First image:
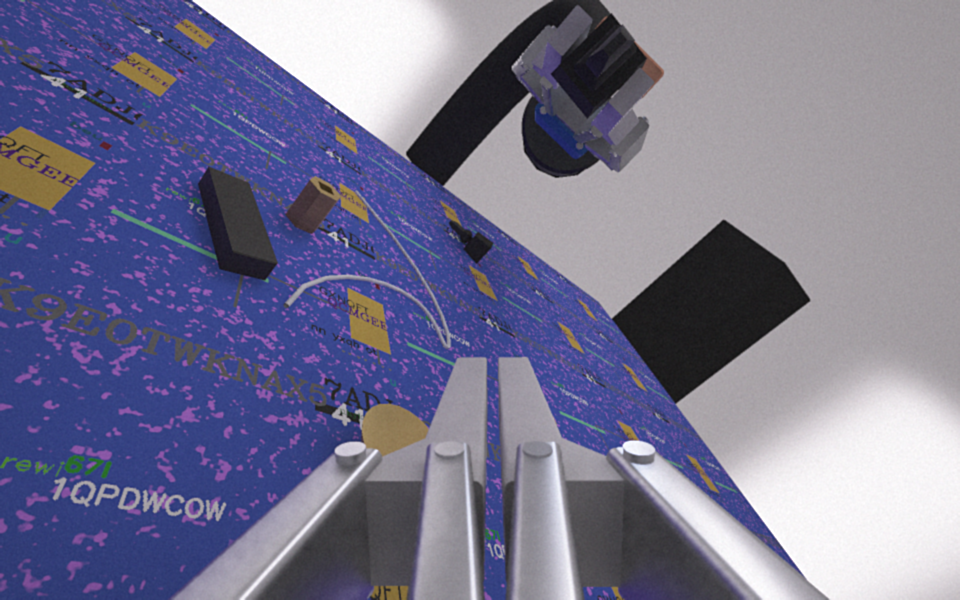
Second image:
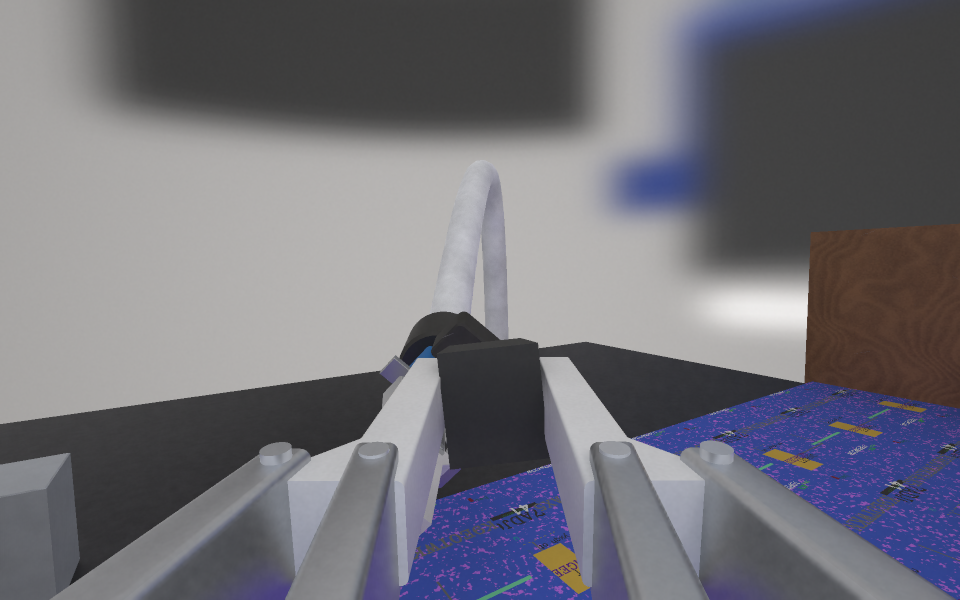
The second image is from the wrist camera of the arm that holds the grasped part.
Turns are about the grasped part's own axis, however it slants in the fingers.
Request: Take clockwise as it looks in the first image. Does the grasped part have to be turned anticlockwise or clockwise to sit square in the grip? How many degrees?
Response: Anticlockwise, 5 degrees
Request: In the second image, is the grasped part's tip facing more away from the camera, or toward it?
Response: Away
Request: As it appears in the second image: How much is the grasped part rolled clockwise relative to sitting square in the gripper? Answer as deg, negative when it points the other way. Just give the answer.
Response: -5
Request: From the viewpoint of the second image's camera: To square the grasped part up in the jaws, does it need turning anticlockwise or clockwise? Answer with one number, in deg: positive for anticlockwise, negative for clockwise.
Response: -5
